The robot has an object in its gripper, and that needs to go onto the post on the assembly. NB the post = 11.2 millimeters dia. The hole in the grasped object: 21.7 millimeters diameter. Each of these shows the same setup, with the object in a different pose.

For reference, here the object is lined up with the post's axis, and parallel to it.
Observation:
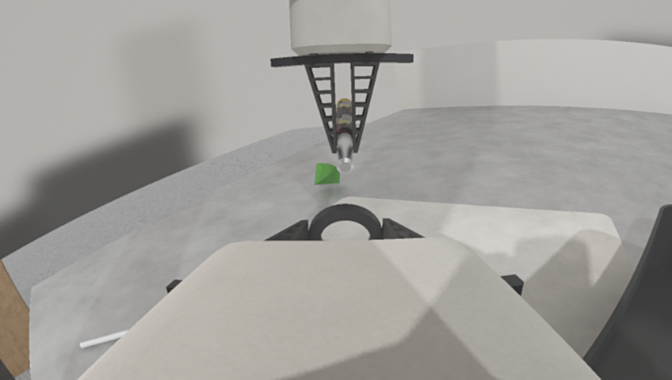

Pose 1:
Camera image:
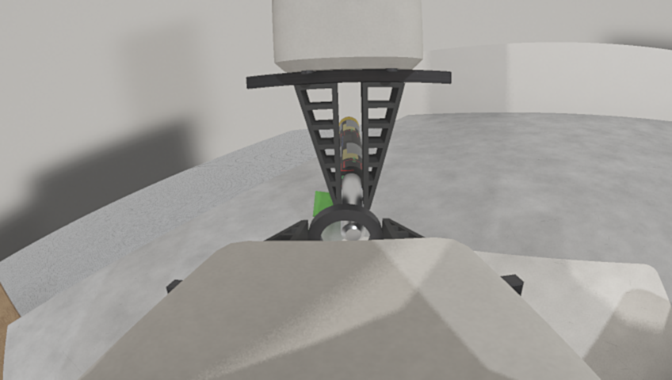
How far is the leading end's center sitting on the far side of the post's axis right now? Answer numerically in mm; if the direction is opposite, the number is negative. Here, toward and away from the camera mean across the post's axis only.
-2

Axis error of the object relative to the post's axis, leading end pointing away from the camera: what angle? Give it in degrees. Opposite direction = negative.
0

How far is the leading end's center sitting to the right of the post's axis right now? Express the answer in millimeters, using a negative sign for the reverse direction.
-4
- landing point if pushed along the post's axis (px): (345, 231)

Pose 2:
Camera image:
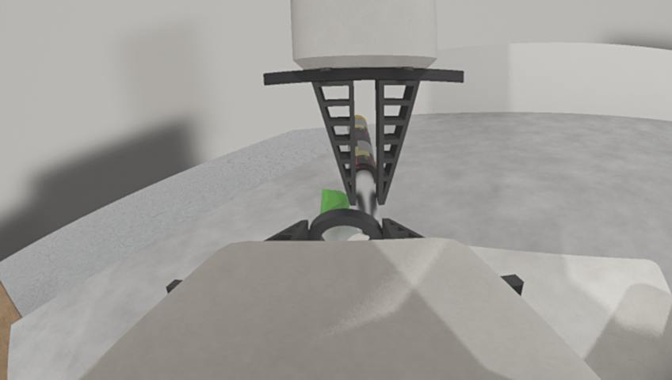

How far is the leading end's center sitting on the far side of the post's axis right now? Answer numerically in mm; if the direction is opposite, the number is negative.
-2

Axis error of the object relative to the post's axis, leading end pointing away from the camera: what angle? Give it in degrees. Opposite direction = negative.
-10

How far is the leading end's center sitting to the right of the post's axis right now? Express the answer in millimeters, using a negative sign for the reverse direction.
-11
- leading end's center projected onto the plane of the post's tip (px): (345, 227)

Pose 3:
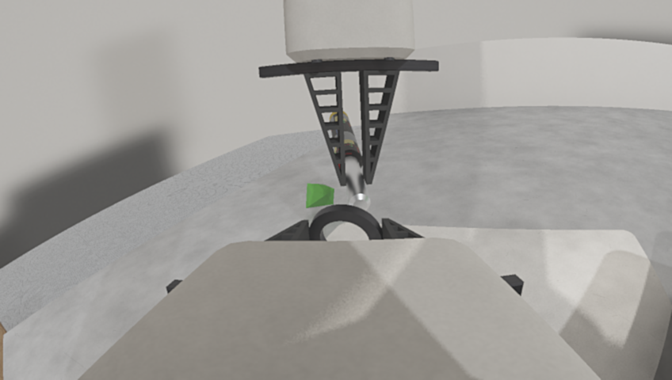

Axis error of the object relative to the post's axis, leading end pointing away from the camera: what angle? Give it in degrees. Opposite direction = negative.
0

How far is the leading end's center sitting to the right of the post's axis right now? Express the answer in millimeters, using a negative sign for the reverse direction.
-9
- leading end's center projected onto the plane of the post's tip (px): (342, 207)

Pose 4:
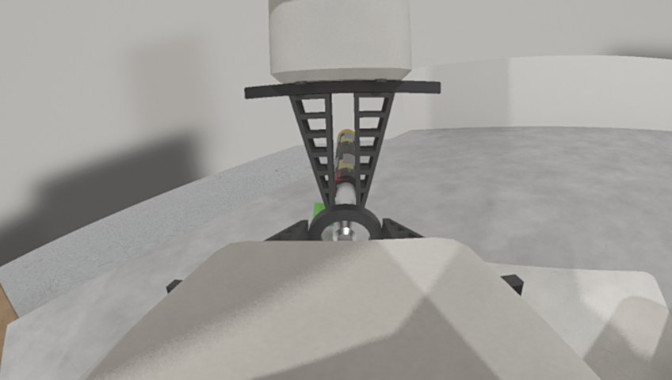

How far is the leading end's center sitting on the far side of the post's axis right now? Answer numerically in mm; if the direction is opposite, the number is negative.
-6

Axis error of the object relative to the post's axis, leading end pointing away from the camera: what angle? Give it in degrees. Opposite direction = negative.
-3

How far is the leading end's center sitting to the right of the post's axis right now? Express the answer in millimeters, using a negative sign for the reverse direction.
0
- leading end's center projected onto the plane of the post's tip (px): (345, 229)
